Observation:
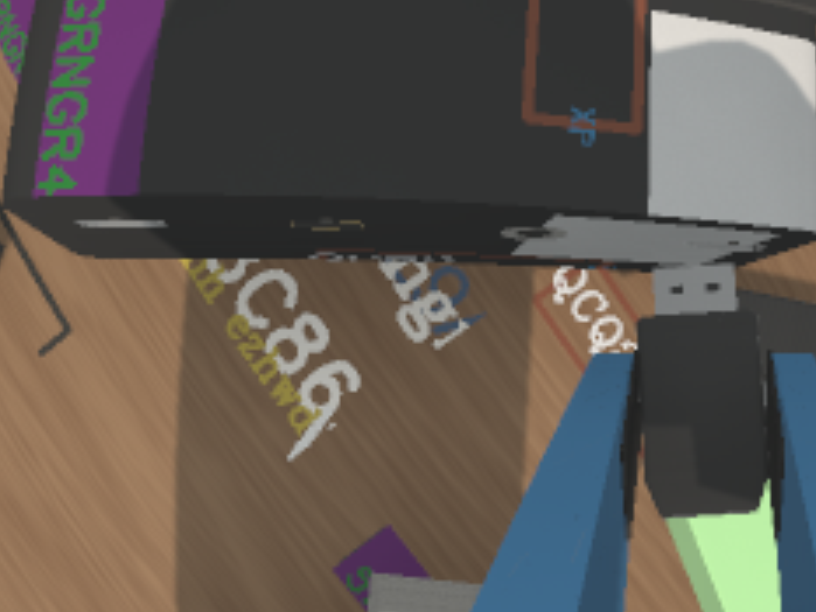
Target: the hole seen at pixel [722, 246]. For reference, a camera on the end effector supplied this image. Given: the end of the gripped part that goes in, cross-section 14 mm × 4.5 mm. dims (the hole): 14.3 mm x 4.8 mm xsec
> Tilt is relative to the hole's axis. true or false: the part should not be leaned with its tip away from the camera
true

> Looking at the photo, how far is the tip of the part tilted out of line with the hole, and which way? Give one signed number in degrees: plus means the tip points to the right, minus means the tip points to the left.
-4°

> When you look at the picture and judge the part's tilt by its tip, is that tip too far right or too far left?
The tip is too far left.

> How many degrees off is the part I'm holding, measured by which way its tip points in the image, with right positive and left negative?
-4°

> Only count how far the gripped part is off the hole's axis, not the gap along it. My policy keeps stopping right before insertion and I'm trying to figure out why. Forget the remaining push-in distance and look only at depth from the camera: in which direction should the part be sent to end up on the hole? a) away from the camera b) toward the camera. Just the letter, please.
a

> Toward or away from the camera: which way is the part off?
Toward the camera

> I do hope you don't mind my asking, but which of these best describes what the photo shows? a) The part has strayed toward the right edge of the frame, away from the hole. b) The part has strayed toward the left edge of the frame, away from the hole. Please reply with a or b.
b

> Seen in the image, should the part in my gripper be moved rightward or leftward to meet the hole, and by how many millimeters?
Rightward, 5.3 mm

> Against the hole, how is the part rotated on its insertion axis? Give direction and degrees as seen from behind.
Anticlockwise 24°

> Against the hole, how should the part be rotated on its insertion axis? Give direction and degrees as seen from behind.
Clockwise 24°

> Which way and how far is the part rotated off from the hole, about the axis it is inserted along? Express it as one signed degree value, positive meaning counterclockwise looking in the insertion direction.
+24°
